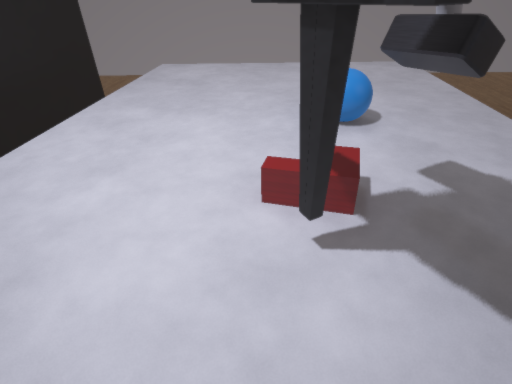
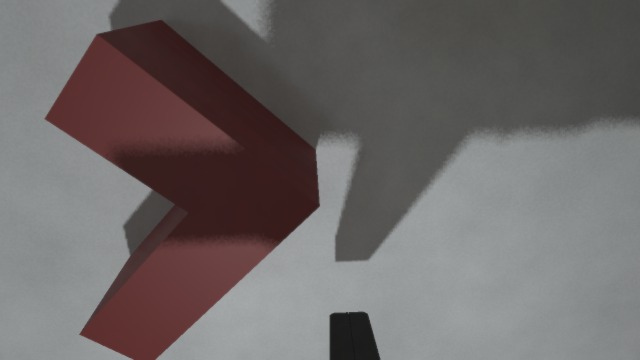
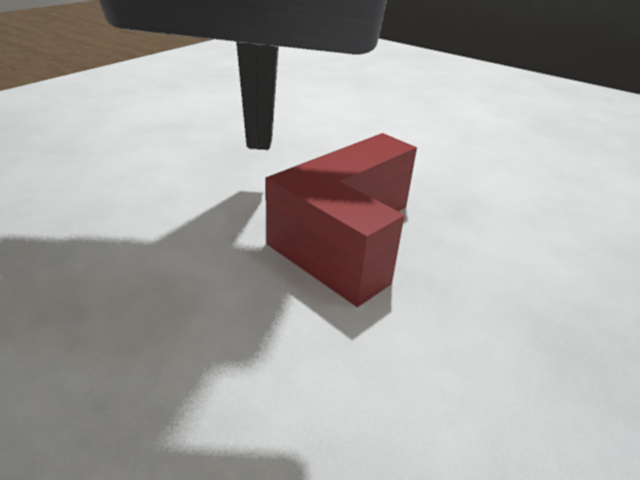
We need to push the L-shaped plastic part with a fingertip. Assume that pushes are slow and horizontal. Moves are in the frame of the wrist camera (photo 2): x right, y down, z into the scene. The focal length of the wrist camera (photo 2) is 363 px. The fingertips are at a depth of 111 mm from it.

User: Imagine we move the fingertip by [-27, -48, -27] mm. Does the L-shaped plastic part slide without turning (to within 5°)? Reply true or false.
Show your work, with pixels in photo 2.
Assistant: The push goes from [347, 321] to [240, 160].
In photo 2, it goes mostly up.
The center of mass is at [196, 202]. Projected to the push's height, it's at [189, 216].
The push's line passes right of the center of mass.
Pushing up, right of the center of mass, turns it counterclockwise.
Answer: false

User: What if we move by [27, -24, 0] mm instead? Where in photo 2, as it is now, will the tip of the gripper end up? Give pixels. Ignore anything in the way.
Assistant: [436, 244]

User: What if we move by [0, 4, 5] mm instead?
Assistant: [346, 328]
